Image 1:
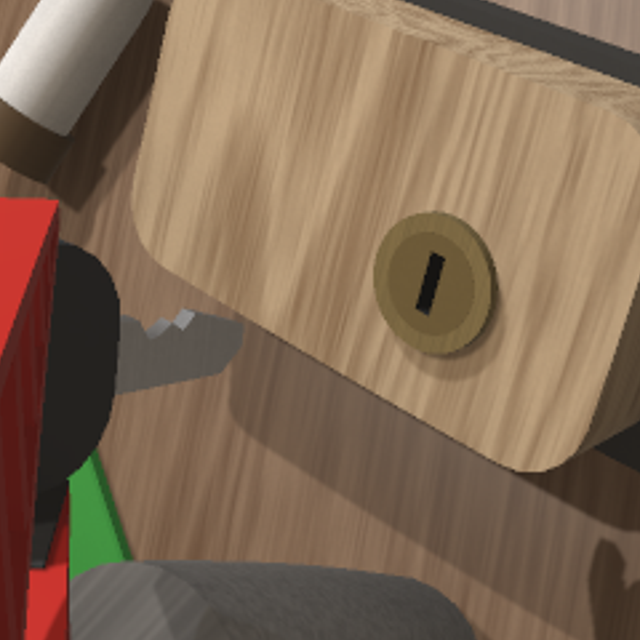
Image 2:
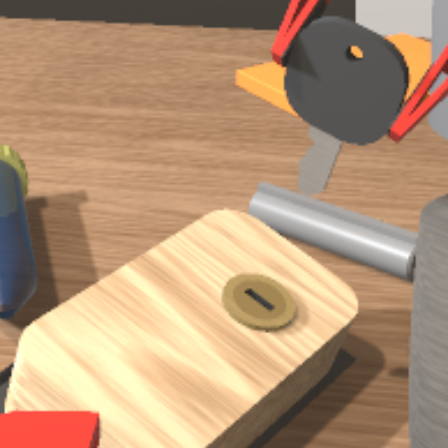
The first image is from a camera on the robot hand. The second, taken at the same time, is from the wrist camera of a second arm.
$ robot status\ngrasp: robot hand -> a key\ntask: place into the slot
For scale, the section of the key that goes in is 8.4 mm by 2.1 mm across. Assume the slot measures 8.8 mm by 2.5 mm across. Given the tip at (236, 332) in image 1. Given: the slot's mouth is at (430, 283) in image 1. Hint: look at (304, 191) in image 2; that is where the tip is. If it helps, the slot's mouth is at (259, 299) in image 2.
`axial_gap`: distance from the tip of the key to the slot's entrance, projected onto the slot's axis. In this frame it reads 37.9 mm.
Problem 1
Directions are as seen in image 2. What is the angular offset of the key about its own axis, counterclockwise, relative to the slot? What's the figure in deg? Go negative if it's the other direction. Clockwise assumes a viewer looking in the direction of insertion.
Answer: 10
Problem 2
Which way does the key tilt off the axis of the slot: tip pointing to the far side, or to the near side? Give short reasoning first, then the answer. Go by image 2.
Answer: If it were straight, the key would be seen about 55° from end-on
It's seen about 53° from end-on
Its back end leans 55 - 53 = 2° to the near side, so its tip points to the far side
Answer: far side
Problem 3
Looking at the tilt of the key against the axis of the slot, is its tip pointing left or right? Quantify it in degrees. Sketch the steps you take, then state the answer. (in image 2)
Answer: Tip at (304, 191)
30 mm back along its center line: (342, 90)
If it were straight, that would be at (346, 90)
The difference has a component of 3.9 px left
At about 4.49 px/mm, that's 3.9 / 4.49 = 0.9 mm
Its back end leans asin(0.9 / 30) = 2° that way, so its tip points right
Answer: right, 2 degrees
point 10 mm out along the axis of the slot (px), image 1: (386, 295)
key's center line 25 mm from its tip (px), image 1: (62, 363)
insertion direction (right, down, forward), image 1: [0.65, 0.00, 0.76]
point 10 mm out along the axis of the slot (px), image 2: (270, 272)
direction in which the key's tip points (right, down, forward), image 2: [-0.27, 0.72, 0.64]
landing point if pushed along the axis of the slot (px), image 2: (259, 301)
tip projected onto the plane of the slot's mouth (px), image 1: (425, 285)
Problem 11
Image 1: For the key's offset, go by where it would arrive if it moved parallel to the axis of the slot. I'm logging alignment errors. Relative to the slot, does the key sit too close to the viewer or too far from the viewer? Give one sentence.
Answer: It sits too far from the viewer.
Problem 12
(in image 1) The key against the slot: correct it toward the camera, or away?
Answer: toward the camera
